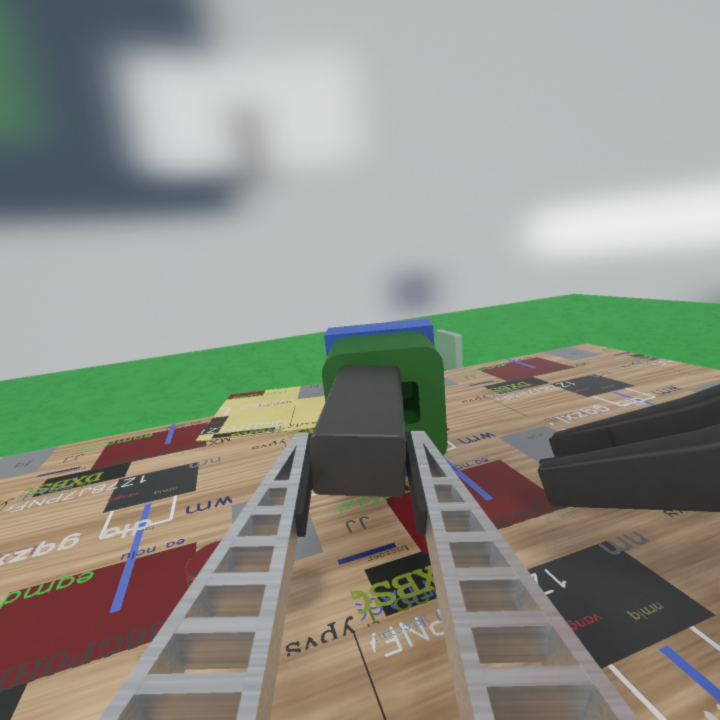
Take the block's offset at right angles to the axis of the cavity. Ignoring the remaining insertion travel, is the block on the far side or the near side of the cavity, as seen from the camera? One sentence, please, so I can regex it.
It is on the near side.
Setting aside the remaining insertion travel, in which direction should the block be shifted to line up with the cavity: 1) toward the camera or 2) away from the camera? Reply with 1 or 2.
2
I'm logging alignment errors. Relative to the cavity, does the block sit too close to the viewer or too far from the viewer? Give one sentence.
It sits too close to the viewer.
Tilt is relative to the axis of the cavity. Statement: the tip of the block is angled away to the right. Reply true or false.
true
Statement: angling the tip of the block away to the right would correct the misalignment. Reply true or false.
false
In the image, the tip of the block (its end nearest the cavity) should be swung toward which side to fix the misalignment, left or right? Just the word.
left
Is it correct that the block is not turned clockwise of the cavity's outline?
No
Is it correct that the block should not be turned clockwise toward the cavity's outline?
Yes
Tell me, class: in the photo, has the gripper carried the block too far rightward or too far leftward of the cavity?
It has carried it too far leftward.
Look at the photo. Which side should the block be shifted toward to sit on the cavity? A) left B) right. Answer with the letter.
B
